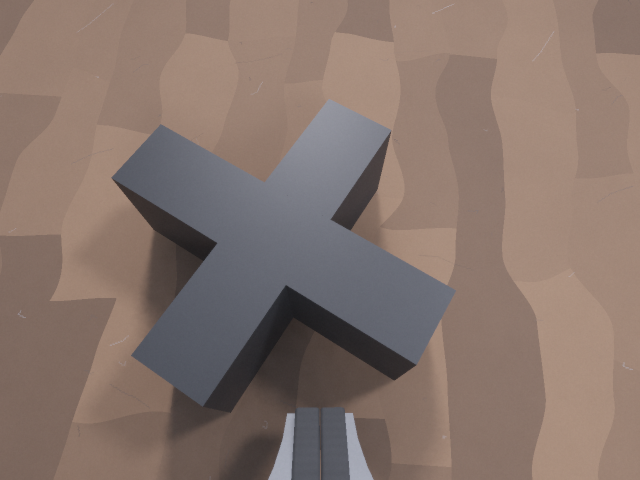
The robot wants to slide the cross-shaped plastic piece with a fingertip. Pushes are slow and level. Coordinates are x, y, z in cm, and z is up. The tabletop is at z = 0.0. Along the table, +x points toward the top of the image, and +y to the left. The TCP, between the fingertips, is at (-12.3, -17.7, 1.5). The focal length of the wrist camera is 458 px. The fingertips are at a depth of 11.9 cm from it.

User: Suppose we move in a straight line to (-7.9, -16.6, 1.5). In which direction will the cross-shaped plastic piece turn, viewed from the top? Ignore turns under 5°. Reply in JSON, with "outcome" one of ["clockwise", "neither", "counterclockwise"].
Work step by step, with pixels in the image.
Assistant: The push goes from (320, 423) to (285, 263).
In the image, it goes mostly up.
The center of mass is at (280, 255).
The push's line passes through the center of mass.
Pushing up, through the center of mass, slides it with almost no turn.
Answer: {"outcome": "neither"}

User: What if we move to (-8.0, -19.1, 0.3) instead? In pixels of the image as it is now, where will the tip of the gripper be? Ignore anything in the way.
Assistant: (364, 281)

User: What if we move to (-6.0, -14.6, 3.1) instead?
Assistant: (210, 182)

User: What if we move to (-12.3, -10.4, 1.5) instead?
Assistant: (41, 423)
